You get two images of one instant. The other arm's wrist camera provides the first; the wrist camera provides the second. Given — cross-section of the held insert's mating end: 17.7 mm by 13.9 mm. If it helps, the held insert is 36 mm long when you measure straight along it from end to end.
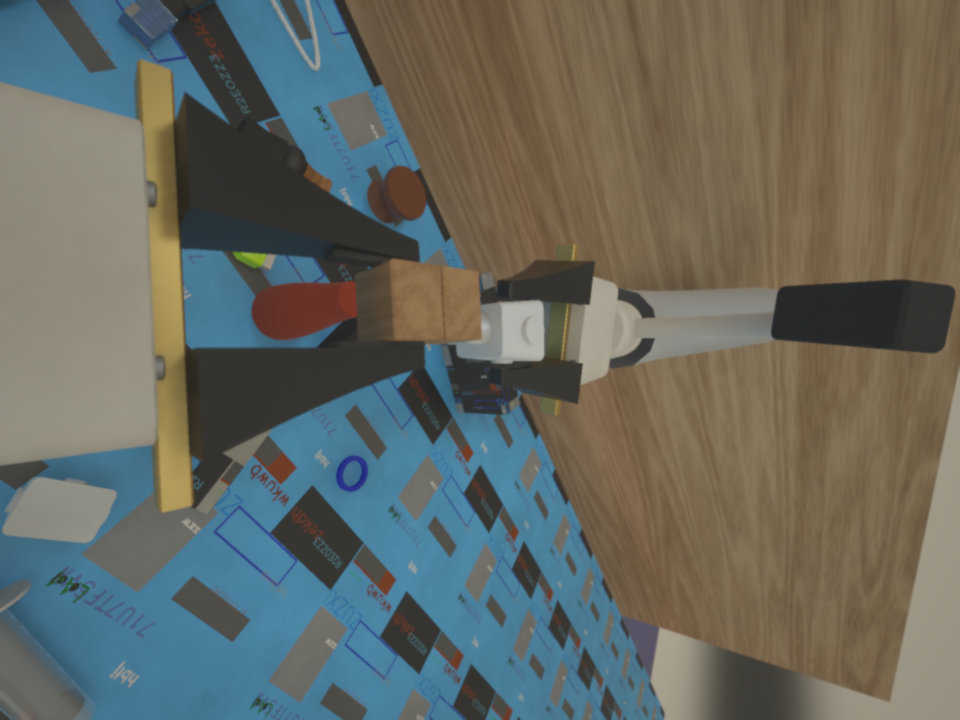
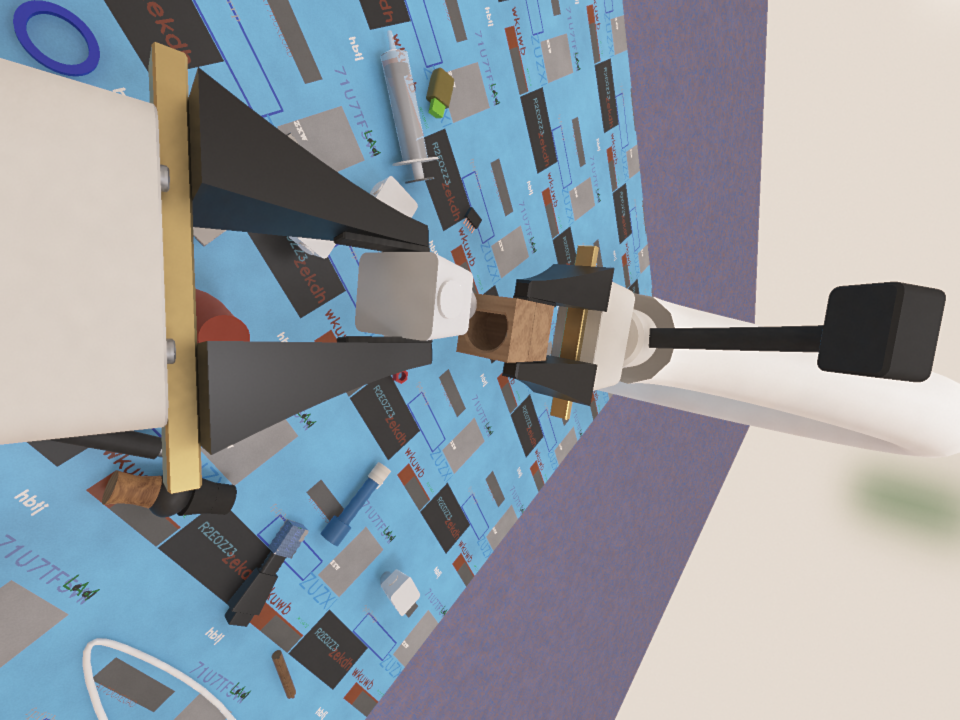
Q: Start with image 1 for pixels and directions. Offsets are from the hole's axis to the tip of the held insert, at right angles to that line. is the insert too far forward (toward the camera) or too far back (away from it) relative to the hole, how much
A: too far back, 8 mm

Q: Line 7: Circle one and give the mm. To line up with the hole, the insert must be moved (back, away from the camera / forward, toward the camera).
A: Forward, toward the camera, 8 mm

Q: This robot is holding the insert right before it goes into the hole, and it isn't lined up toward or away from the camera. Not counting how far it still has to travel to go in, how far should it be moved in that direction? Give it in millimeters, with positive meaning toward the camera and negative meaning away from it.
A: +8 mm

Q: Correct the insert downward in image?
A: No
